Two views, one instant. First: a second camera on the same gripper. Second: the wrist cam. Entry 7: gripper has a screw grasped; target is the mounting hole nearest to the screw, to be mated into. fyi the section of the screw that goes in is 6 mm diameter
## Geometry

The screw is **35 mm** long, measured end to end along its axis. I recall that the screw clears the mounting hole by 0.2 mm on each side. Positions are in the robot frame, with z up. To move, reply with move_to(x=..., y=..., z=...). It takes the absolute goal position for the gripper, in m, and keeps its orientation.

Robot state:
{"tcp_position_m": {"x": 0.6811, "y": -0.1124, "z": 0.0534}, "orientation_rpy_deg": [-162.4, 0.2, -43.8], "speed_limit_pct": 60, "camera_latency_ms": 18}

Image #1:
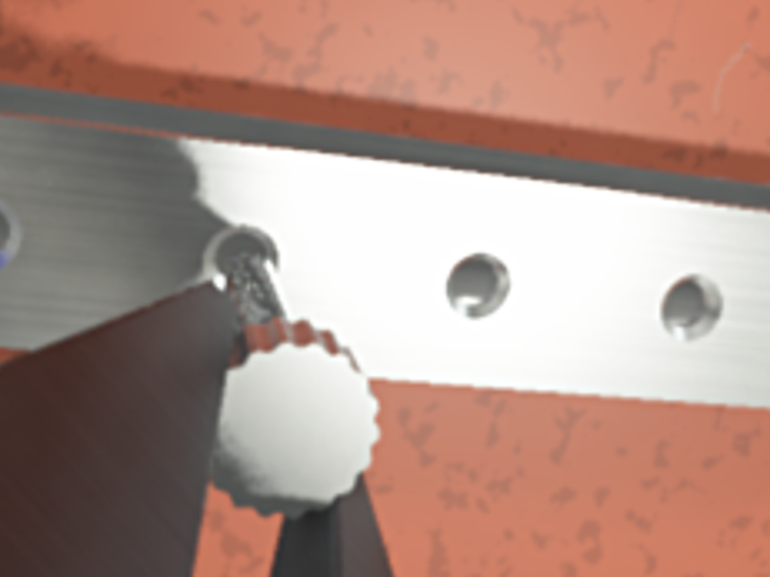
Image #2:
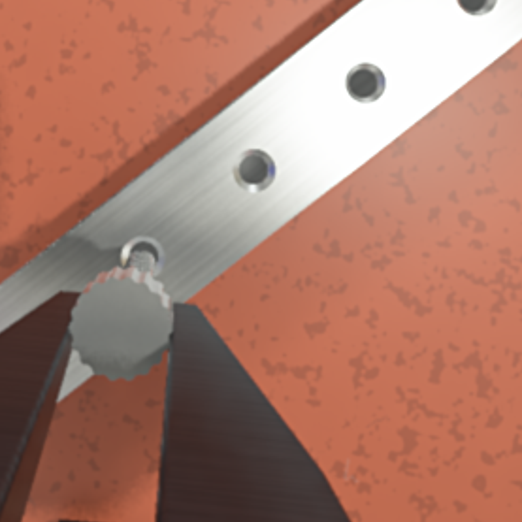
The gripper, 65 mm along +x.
move_to(x=0.7461, y=-0.1124, z=0.0534)

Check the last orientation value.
[-162.4, 0.2, -43.8]
